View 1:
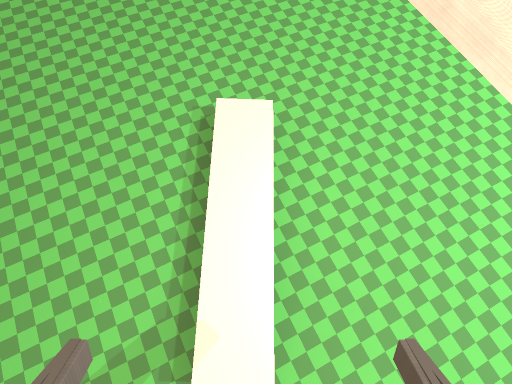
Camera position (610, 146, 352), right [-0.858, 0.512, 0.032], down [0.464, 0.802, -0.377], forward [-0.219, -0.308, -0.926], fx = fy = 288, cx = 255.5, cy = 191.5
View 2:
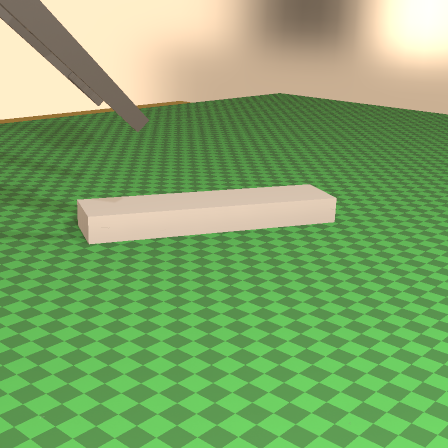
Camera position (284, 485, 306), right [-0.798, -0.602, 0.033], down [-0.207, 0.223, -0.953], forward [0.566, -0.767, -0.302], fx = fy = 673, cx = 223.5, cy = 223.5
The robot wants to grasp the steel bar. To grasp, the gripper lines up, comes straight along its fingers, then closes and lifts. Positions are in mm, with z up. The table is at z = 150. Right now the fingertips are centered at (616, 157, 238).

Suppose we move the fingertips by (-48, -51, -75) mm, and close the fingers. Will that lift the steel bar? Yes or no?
Yes

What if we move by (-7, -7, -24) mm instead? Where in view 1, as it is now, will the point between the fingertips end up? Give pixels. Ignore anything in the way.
(250, 316)

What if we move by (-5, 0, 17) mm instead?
(259, 346)
